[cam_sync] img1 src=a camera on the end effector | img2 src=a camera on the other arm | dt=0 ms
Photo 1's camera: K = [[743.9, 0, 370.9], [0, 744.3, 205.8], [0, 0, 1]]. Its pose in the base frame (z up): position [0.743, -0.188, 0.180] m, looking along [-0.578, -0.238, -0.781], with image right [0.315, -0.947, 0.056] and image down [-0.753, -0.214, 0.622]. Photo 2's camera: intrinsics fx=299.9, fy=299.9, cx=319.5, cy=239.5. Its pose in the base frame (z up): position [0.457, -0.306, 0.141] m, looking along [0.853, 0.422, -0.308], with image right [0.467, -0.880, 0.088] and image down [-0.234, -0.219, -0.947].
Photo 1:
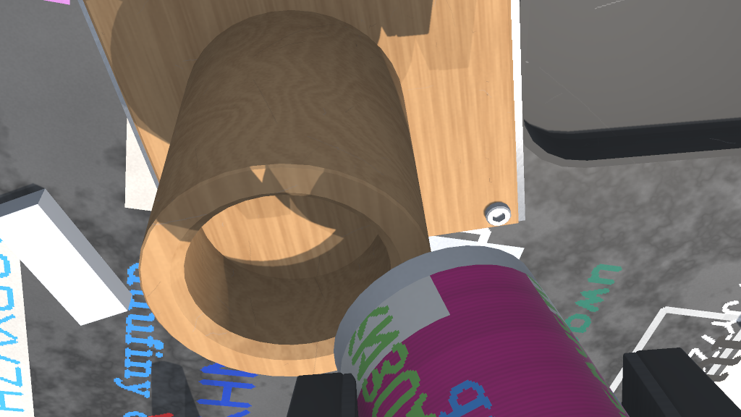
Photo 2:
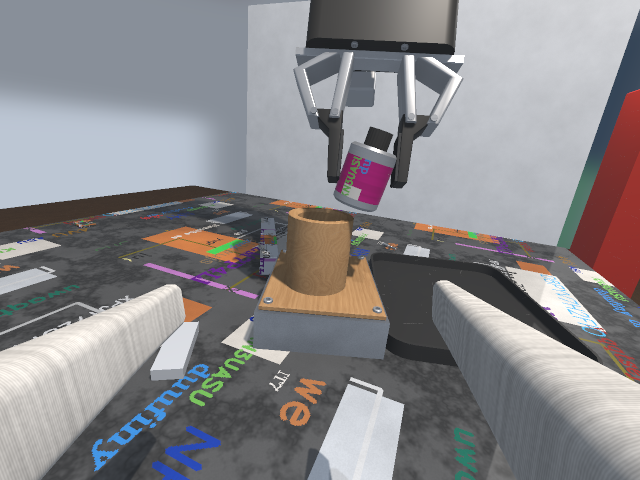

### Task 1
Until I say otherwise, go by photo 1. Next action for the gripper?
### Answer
Swing the held workpiece's back end 13° left, pivoting on its leading end. Move the held workpiece 23 mm left and 1 mm away from the camera. Then slide it straight in.
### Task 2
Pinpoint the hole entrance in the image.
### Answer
x=288, y=284
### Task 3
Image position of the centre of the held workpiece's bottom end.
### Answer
x=433, y=320
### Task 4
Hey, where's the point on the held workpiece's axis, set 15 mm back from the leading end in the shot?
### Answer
x=470, y=394
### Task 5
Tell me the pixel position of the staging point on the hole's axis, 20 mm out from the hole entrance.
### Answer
x=284, y=379
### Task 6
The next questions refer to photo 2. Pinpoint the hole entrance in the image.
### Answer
x=321, y=214
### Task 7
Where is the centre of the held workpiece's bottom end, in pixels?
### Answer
x=353, y=204
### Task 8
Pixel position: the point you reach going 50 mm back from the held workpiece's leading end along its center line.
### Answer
x=379, y=136
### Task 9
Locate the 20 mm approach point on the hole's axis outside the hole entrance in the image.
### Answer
x=323, y=188
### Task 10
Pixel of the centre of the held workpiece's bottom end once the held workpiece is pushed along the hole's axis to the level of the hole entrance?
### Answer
x=352, y=218
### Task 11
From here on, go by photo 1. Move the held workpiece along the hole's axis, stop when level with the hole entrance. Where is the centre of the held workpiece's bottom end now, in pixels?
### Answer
x=426, y=273
